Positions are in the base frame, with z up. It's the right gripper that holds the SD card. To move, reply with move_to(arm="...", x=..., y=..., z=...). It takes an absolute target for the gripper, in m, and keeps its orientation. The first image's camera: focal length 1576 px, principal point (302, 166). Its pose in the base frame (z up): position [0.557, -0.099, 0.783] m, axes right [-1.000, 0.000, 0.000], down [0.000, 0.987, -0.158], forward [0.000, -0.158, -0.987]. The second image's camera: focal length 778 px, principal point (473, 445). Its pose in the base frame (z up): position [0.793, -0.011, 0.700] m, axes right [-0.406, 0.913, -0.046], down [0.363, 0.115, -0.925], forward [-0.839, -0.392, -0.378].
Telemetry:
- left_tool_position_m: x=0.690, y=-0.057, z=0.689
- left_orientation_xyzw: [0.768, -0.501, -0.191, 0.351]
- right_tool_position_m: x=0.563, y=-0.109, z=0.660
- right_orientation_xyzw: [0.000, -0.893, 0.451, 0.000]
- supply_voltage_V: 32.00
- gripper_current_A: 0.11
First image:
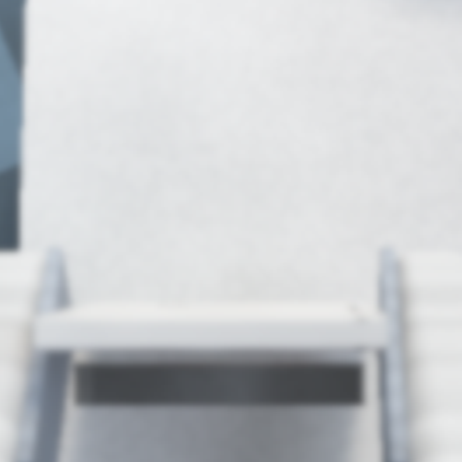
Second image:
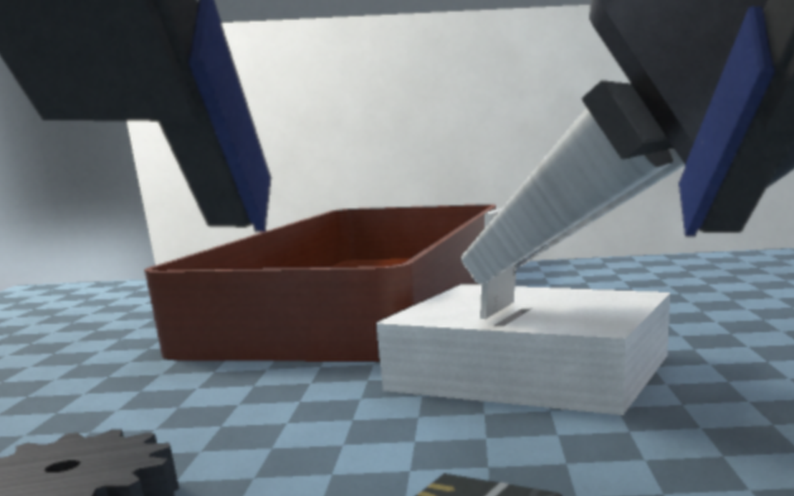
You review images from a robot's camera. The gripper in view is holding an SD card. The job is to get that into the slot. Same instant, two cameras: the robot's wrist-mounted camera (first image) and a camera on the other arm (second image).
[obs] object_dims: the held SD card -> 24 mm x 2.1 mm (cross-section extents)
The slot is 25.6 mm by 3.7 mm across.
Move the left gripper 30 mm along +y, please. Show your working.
Now at x=0.690, y=-0.057, z=0.689
Move by x=0.000, y=0.030, z=0.000
x: 0.690 + 0.000 = 0.690
y: -0.057 + 0.030 = -0.027
z: 0.689 + 0.000 = 0.689
So: move_to(arm="left", x=0.690, y=-0.027, z=0.689)
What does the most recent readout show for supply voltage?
32.00 V
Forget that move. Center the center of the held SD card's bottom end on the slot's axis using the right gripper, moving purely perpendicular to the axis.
move_to(arm="right", x=0.564, y=-0.103, z=0.660)
